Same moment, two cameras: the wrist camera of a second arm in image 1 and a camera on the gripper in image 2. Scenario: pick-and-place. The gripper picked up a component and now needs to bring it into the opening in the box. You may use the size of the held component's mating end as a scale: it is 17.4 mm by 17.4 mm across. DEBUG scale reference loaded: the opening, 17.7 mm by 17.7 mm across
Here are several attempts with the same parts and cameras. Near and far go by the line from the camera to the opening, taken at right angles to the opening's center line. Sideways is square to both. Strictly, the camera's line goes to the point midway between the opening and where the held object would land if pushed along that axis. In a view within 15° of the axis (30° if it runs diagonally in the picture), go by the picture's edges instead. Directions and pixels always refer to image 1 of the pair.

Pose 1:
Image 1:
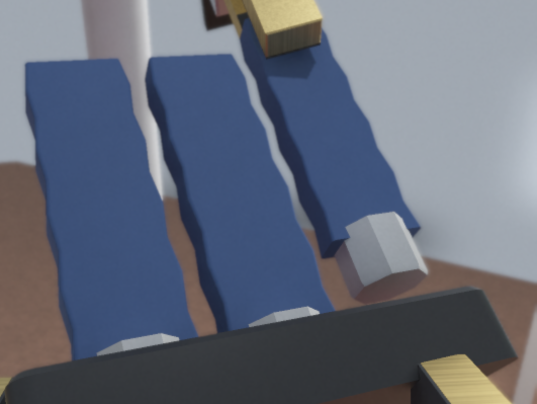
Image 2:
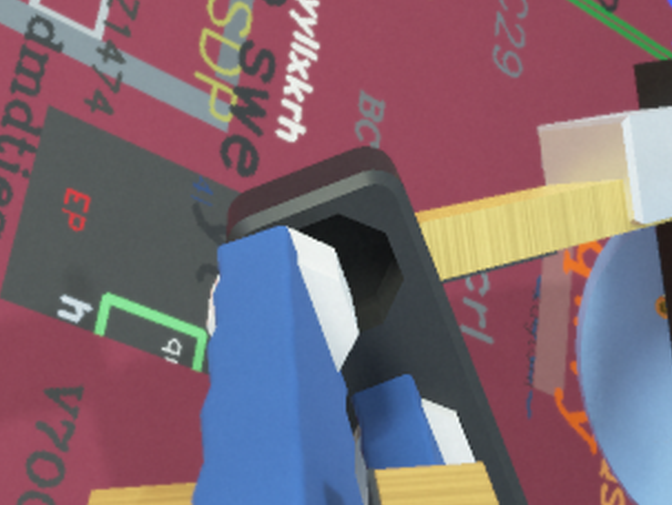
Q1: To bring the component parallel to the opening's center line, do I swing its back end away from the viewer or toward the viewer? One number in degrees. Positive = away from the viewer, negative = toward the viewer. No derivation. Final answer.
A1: -1
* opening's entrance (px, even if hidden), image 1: (405, 316)

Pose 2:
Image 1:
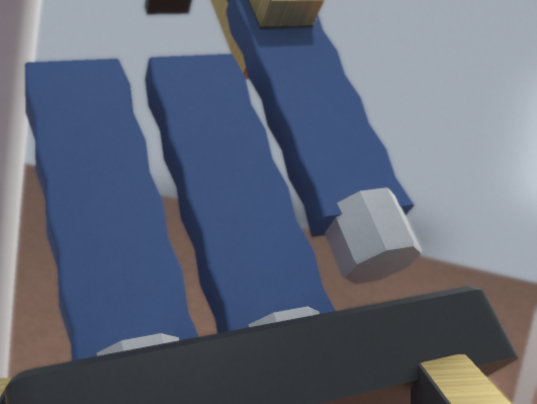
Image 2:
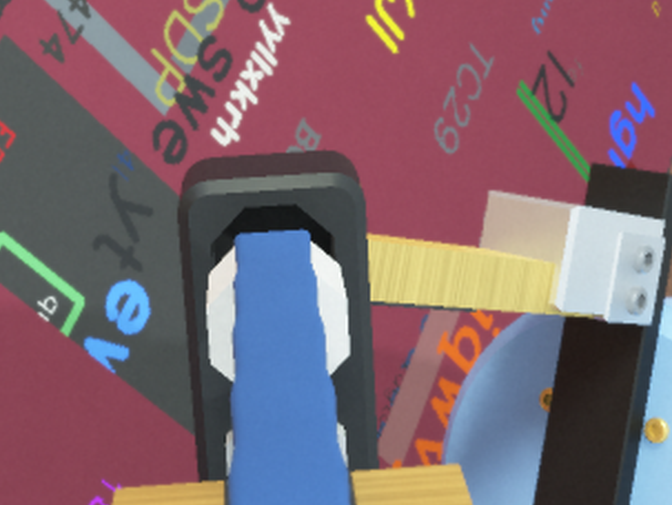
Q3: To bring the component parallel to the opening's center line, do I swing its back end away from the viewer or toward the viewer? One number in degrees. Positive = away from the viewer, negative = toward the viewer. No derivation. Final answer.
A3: 0
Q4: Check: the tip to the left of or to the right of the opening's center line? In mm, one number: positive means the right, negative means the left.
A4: 0.0
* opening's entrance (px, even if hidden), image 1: (405, 316)

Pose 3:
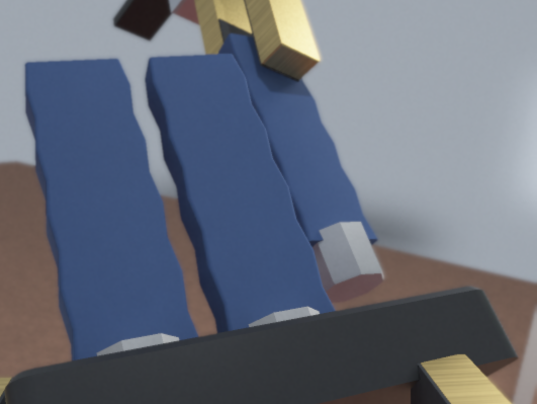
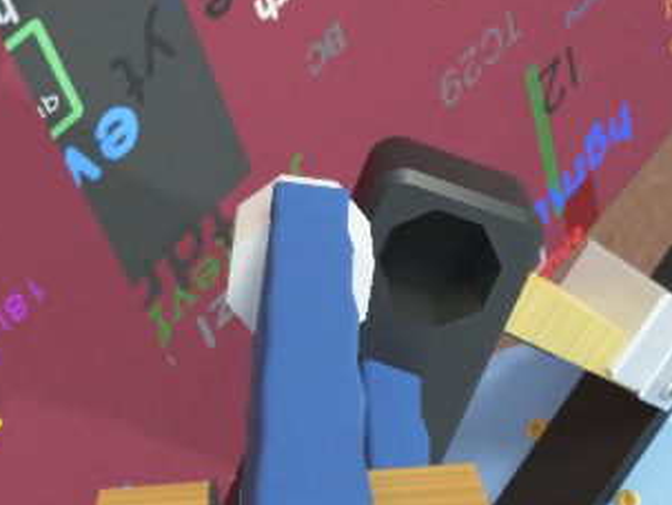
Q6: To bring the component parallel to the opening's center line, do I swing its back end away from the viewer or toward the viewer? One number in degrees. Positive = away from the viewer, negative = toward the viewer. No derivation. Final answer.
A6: 0
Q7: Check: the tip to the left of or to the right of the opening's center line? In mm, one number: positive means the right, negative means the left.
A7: -8.8
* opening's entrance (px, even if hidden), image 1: (405, 316)

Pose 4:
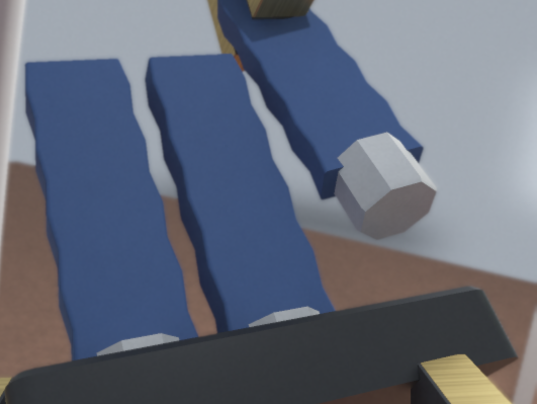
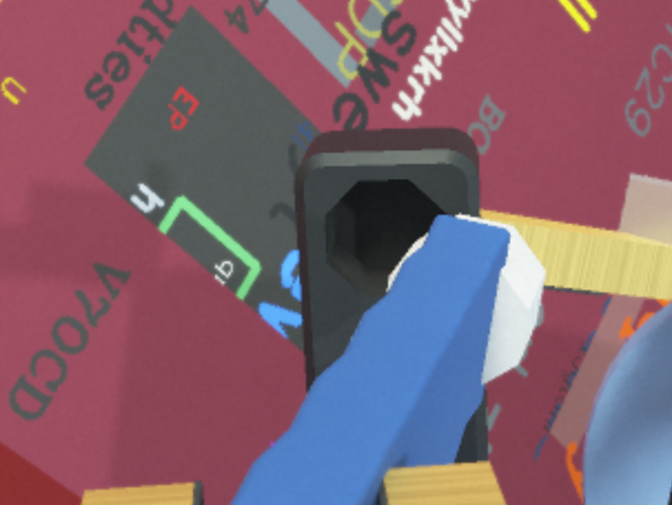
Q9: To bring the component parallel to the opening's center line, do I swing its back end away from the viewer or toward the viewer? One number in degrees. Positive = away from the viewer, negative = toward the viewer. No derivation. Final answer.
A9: -9
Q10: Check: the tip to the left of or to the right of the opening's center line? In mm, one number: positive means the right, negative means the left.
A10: 7.7
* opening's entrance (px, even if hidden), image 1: (405, 316)

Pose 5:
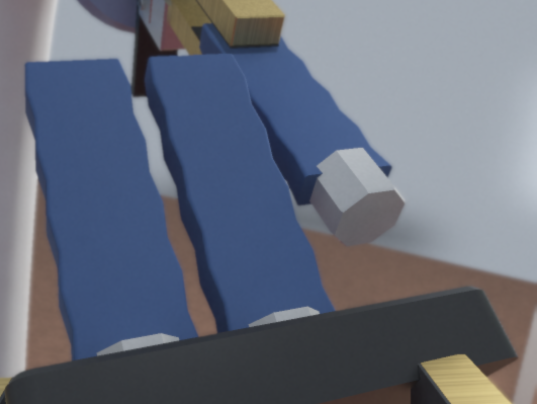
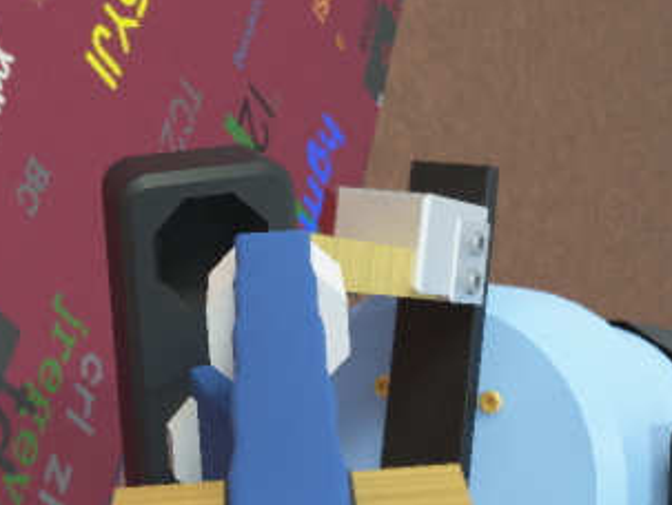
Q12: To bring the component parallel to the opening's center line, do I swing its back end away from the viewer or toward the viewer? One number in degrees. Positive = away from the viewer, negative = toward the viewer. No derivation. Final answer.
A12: -12
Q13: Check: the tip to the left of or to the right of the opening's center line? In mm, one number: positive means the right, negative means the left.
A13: 1.6
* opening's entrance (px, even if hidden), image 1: (405, 316)

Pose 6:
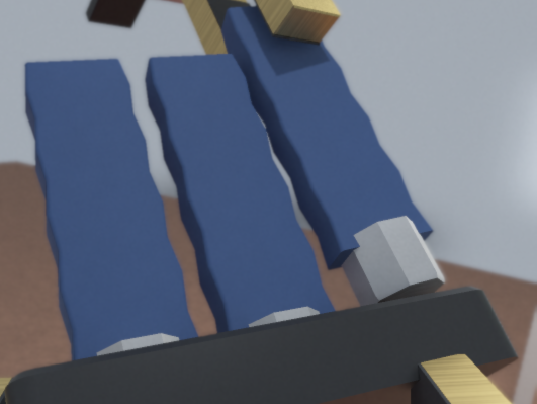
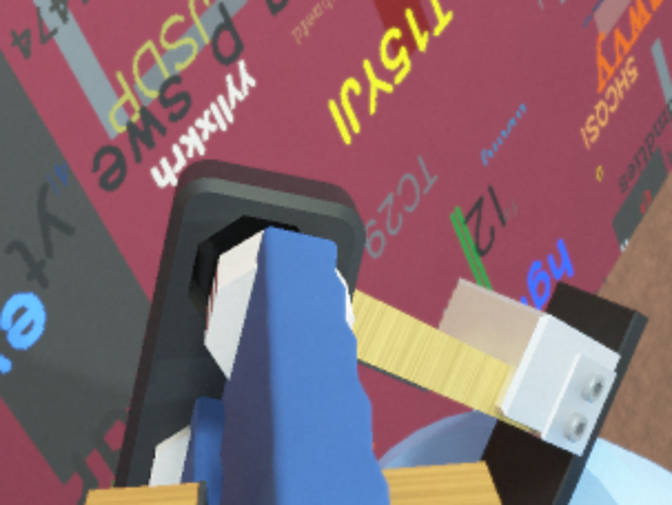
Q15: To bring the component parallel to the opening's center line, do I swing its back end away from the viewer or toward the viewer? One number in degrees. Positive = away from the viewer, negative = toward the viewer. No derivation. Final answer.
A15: 2
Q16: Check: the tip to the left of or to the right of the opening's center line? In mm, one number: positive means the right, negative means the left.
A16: 1.5
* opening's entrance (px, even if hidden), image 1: (405, 316)
